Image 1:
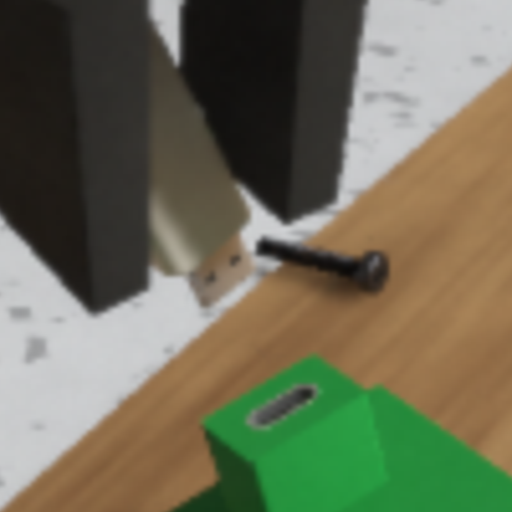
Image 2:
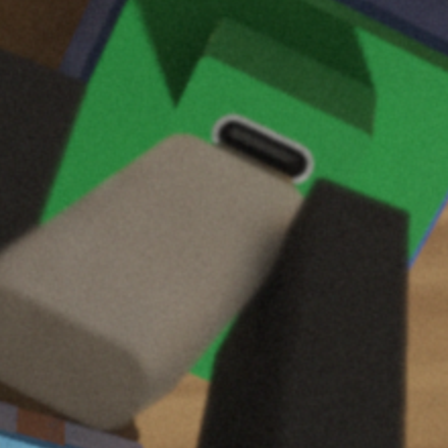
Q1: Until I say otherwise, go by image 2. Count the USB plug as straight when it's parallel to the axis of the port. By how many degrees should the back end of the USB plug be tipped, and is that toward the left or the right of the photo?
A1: 9°, toward the right.
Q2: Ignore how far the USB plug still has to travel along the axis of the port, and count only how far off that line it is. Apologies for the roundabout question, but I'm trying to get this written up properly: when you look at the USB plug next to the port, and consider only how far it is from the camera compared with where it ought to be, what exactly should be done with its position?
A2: Move it farther from the camera
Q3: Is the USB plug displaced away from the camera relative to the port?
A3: No
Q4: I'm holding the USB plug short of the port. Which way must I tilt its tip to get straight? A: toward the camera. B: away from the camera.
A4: A
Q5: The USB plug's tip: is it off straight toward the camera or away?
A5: Away, by 4°.
